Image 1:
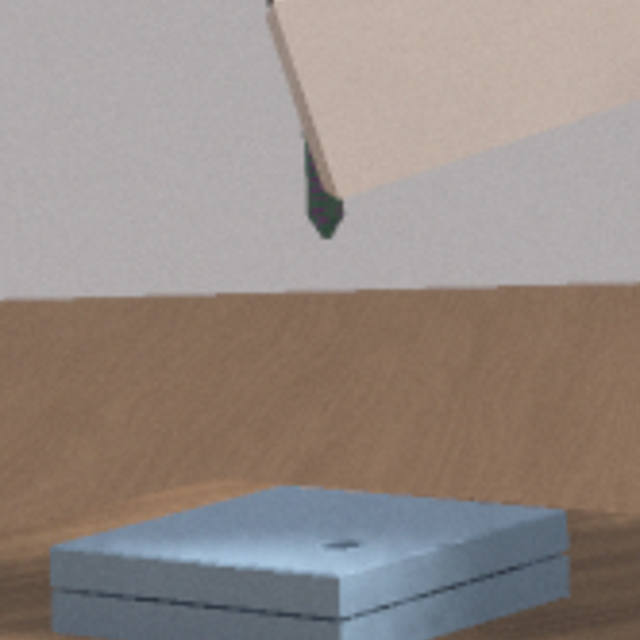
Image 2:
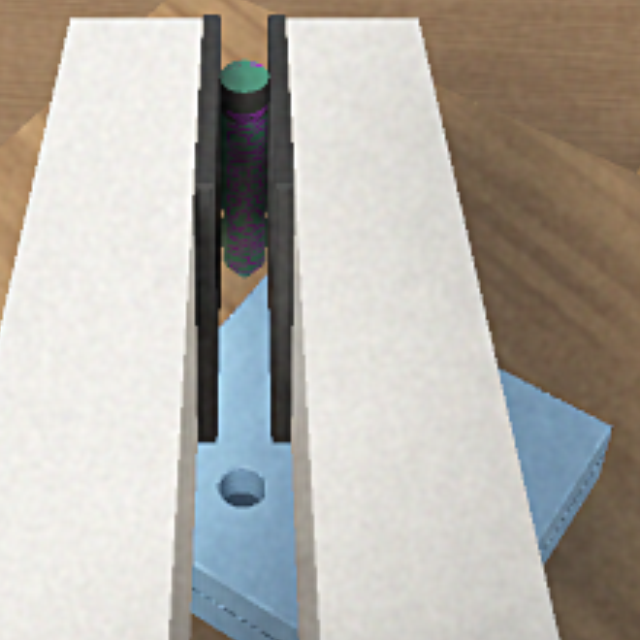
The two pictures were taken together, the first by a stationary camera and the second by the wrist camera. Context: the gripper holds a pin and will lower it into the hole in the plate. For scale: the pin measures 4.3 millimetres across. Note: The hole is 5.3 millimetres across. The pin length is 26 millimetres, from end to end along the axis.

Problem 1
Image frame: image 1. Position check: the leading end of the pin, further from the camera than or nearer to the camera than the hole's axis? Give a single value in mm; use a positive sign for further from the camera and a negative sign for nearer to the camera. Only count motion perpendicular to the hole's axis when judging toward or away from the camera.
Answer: -0.1

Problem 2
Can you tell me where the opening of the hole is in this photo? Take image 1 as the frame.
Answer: (340, 544)

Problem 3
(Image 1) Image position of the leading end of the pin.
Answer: (326, 238)

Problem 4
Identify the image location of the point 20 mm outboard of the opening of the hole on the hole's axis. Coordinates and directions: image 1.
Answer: (333, 378)

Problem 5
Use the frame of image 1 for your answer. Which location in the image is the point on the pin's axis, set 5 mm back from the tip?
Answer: (324, 196)

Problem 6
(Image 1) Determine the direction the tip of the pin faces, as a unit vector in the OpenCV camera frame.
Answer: [0.06, 0.98, 0.16]

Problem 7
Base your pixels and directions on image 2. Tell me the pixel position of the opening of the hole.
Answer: (242, 486)

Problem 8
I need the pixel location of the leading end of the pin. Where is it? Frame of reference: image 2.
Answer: (244, 274)

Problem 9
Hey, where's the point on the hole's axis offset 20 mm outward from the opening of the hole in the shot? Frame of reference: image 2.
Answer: (244, 378)

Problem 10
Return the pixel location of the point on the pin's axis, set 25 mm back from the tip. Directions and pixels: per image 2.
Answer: (244, 87)

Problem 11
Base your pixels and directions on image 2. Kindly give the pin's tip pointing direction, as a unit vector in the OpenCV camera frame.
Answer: [0.00, 0.73, 0.68]

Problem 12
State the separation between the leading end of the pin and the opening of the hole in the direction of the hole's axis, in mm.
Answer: 36.8 mm

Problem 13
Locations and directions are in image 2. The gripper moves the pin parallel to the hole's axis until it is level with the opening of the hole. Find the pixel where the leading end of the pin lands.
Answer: (241, 485)

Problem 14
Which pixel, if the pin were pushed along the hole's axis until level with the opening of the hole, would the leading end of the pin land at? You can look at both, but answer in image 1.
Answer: (339, 544)

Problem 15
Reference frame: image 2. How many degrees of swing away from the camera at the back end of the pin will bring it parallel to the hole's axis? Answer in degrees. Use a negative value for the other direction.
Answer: 0
